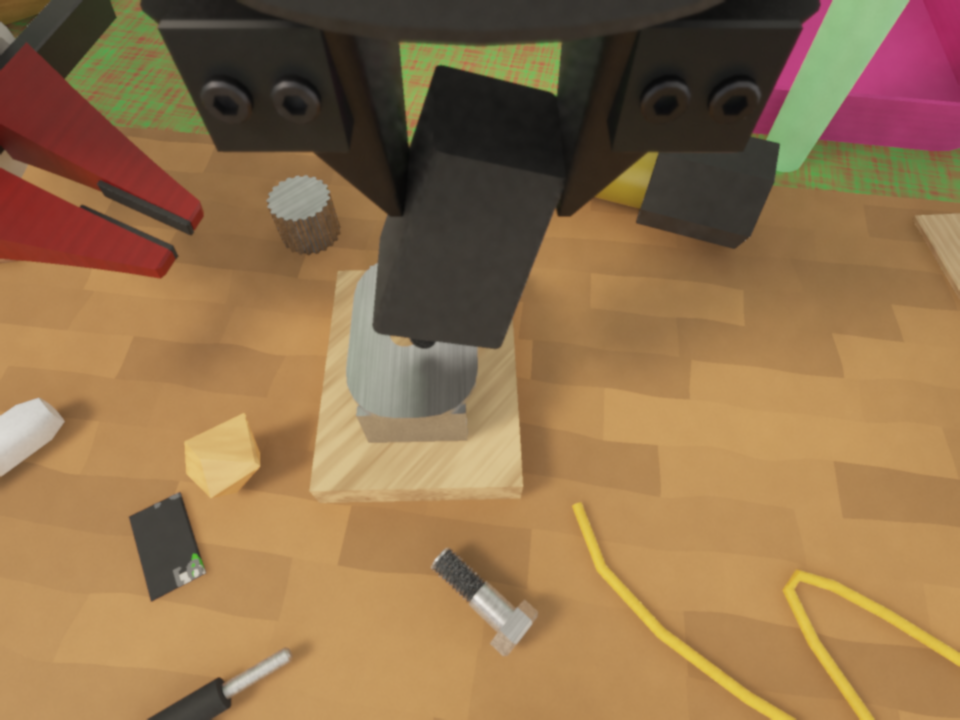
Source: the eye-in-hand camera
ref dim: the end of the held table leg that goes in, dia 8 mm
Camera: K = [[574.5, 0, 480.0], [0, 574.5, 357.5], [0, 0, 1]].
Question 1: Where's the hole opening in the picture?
(405, 332)
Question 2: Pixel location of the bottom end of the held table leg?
(422, 337)
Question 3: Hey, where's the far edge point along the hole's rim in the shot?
(403, 320)
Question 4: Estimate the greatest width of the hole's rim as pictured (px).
32
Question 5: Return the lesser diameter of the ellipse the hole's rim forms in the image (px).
26
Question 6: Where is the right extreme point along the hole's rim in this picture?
(421, 330)
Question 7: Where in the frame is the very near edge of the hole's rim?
(408, 346)
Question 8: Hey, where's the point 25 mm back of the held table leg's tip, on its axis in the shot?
(442, 281)
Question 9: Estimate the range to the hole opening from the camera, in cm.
16.8 cm
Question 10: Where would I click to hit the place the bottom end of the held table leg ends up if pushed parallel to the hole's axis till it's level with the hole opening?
(424, 351)
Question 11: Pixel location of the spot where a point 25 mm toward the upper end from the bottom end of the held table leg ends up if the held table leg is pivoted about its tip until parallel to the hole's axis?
(413, 281)
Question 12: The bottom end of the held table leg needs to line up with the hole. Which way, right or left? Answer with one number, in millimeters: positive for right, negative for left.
-4
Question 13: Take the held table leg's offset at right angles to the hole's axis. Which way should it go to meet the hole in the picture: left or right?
Left
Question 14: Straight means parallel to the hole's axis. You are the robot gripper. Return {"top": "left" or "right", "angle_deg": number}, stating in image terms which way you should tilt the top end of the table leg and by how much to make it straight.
{"top": "left", "angle_deg": 15.6}
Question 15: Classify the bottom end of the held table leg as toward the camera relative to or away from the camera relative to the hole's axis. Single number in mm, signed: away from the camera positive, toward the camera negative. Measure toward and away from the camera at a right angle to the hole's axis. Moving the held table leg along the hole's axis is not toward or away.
-7
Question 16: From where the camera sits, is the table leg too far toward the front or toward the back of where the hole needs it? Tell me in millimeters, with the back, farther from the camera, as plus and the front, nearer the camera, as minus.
-7 mm
